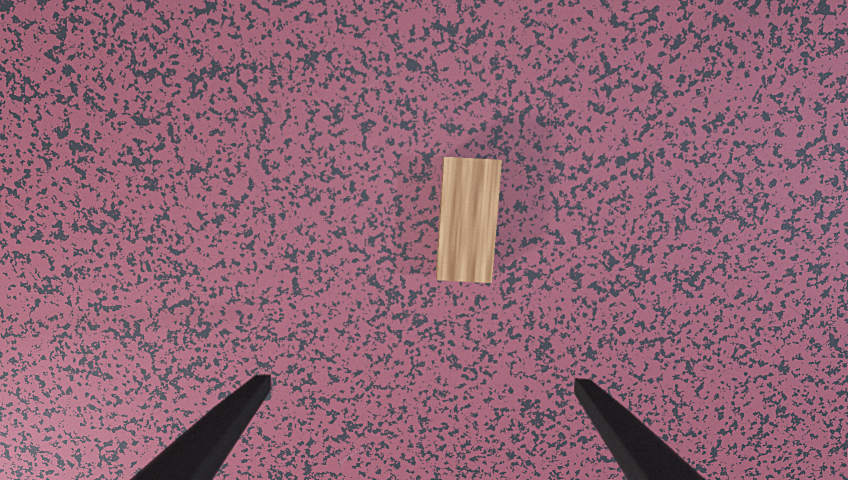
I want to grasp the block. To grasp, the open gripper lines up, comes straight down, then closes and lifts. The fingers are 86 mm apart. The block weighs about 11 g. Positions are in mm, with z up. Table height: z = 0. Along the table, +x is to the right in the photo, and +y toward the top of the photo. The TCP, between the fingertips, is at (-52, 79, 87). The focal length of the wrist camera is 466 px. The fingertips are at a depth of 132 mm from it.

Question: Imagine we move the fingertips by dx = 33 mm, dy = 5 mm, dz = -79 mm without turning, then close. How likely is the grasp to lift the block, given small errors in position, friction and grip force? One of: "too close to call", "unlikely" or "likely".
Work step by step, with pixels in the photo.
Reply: Open fingertips: (402, 288) and (594, 291)
Their height above the table: 9 mm
Way in: clear.
Between the pads: nothing. They close 2 mm to the side of it.
Answer: unlikely
